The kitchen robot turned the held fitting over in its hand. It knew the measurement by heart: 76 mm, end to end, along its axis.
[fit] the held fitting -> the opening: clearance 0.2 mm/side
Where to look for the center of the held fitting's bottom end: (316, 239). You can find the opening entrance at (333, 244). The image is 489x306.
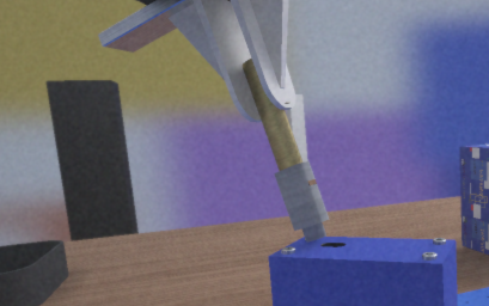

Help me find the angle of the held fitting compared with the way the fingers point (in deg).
0
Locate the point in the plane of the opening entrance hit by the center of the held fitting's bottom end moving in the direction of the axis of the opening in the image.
(316, 243)
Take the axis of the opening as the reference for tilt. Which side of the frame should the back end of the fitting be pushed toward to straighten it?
Right
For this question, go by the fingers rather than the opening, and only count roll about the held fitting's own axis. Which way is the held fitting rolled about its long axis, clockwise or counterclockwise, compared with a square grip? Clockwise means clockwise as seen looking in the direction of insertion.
Clockwise
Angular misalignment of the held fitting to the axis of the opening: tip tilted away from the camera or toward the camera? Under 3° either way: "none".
Toward
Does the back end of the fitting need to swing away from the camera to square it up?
No
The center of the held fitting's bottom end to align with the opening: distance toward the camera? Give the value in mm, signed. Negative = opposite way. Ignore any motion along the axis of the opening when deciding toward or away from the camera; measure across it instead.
4.7
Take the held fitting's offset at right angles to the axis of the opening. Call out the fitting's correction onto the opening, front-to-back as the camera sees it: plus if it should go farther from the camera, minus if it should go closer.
-4.7 mm
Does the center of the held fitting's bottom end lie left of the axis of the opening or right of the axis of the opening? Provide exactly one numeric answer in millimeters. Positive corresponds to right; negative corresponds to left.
-6.4
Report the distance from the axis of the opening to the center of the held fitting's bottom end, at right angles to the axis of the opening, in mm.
8.0
